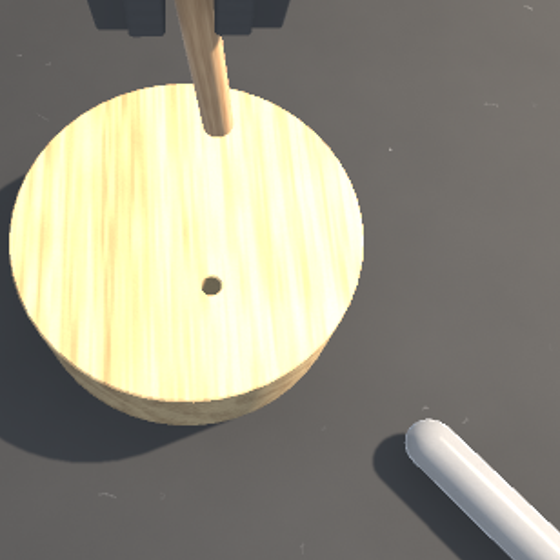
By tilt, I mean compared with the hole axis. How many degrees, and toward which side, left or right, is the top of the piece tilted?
7 degrees, left

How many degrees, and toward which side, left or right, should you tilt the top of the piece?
7 degrees, right

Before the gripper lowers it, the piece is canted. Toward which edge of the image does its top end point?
Left

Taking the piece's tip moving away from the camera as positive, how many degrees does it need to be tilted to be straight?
-5°
